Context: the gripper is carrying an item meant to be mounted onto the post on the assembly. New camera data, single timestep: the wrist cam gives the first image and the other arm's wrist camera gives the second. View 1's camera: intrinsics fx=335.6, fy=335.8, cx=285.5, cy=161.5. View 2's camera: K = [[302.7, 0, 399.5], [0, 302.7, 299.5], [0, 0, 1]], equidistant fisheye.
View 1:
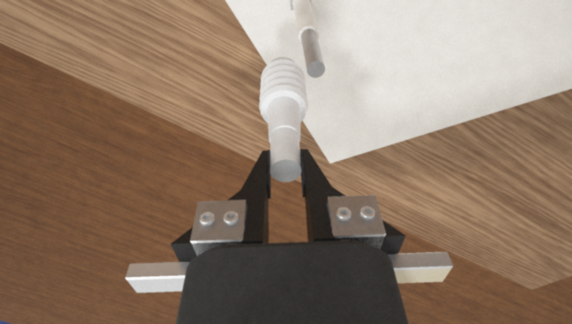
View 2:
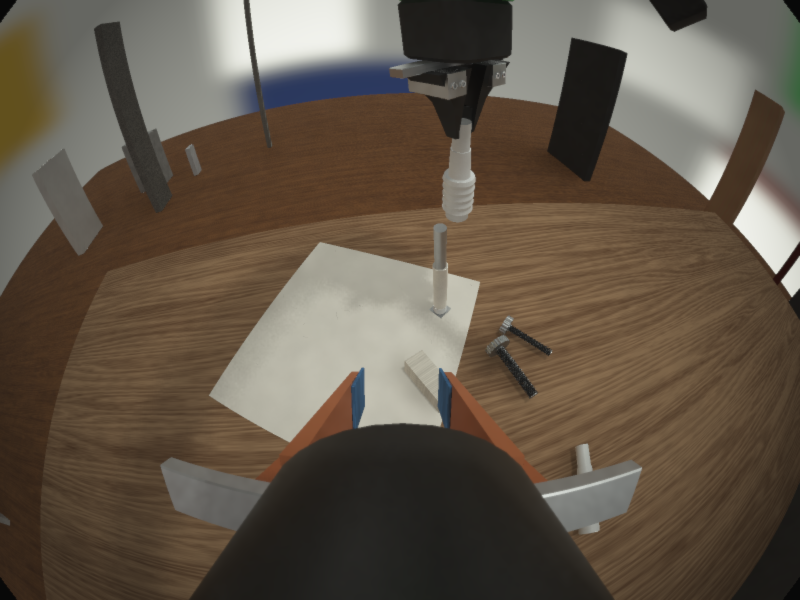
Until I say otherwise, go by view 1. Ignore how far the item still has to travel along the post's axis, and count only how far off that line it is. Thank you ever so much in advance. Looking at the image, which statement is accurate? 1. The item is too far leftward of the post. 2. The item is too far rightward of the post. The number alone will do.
1
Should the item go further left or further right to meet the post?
right
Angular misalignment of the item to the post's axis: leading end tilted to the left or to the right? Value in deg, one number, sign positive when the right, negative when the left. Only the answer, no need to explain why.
1
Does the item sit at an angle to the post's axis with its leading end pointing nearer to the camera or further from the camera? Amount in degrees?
further, 1°
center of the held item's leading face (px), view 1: [282, 71]
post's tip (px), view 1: [316, 69]
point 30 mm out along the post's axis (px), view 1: [321, 94]
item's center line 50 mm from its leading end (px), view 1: [284, 116]
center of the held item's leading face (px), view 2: [456, 215]
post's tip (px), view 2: [440, 227]
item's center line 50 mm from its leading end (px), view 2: [459, 168]
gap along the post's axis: 2 mm
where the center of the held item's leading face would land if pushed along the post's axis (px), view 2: [456, 216]
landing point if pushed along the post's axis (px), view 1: [282, 70]
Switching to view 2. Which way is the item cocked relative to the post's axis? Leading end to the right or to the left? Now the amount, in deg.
left, 1°
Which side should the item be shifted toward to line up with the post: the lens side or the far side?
the lens side
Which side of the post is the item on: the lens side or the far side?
the far side
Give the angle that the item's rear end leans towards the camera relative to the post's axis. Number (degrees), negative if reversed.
0
